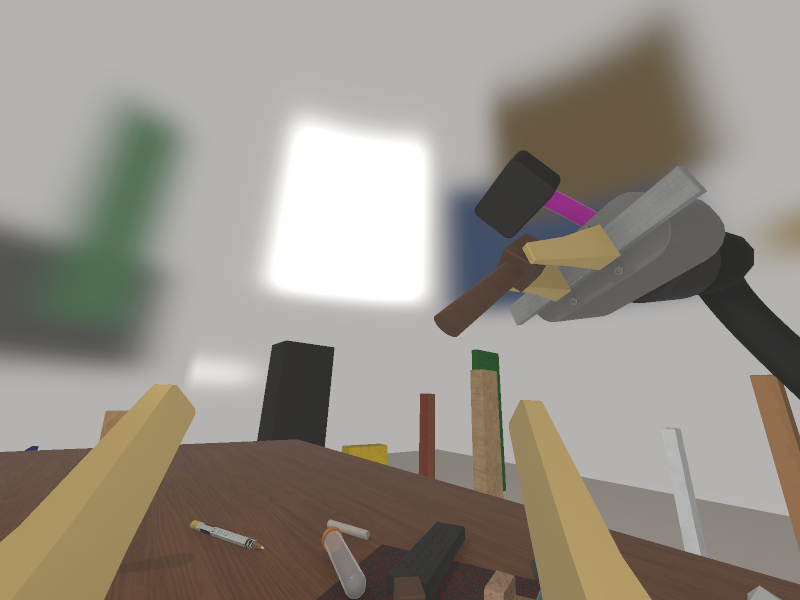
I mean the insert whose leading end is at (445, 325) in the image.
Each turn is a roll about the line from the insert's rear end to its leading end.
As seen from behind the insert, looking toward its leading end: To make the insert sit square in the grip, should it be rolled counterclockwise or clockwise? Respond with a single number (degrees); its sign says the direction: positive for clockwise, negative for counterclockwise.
-16
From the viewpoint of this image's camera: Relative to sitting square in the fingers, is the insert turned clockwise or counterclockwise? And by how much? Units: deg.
counterclockwise, 16 deg
